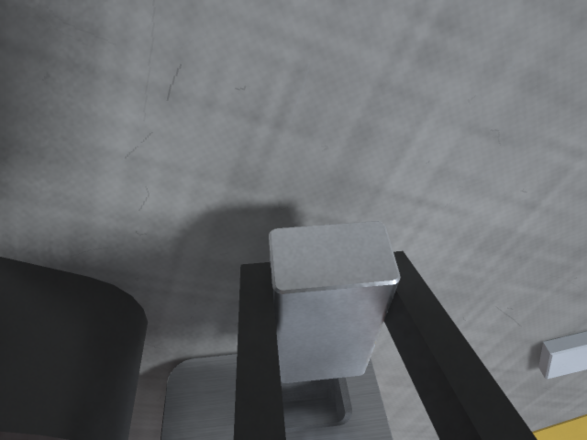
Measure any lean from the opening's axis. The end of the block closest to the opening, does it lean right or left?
It leans left.

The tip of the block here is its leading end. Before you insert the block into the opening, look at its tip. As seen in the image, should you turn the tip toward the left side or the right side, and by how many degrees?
The right side, 2 degrees

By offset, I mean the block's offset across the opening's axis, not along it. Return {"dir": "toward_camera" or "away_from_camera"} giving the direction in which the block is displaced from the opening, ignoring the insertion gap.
{"dir": "away_from_camera"}

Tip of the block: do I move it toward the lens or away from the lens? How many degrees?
Toward the lens, 11°

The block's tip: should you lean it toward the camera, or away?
toward

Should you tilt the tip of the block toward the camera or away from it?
toward

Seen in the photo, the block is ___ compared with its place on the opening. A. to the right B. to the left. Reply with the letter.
A

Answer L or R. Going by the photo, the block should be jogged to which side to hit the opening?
L

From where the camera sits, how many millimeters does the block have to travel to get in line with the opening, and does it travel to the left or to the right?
5 mm, to the left
